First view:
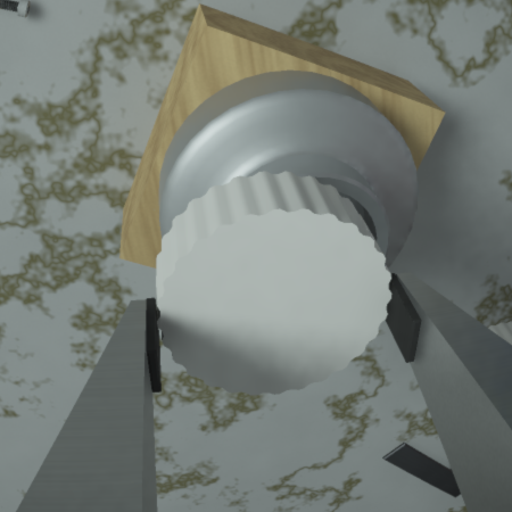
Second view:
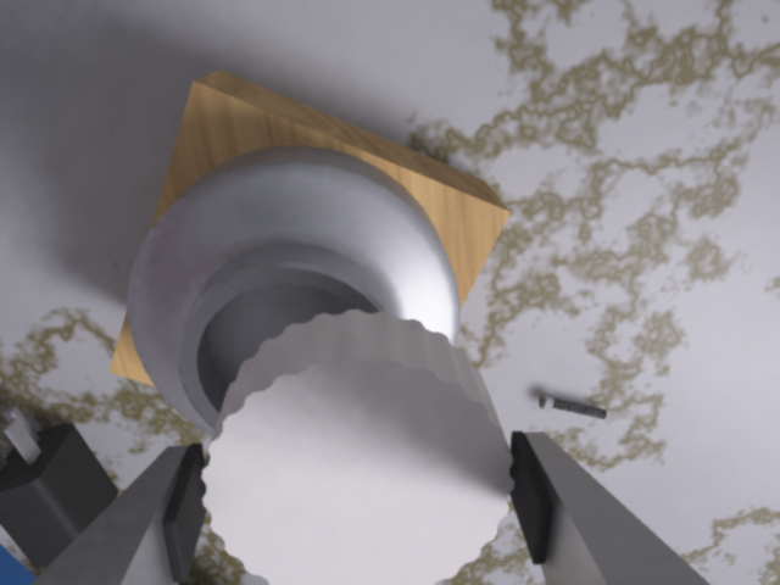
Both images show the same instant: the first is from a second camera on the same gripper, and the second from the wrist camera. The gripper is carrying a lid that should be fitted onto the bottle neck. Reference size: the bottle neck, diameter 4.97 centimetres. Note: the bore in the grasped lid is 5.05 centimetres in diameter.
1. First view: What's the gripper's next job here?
Move the lid 12.3 mm right and 10.4 mm away from the camera. Then push it straight on.
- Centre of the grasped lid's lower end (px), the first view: [265, 268]
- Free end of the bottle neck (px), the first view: [308, 252]
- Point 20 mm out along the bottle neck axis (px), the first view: [324, 294]
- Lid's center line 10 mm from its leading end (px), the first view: [271, 291]
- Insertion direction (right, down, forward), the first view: [-0.08, -0.33, 0.94]
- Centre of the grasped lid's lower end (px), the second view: [358, 431]
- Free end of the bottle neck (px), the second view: [290, 368]
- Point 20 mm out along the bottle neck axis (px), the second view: [281, 421]
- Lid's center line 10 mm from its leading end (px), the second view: [359, 463]
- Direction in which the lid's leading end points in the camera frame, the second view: [-0.06, -0.40, 0.91]
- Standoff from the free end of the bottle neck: 15.0 mm
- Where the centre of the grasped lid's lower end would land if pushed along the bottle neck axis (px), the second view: [357, 391]
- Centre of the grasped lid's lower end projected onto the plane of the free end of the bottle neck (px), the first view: [256, 237]
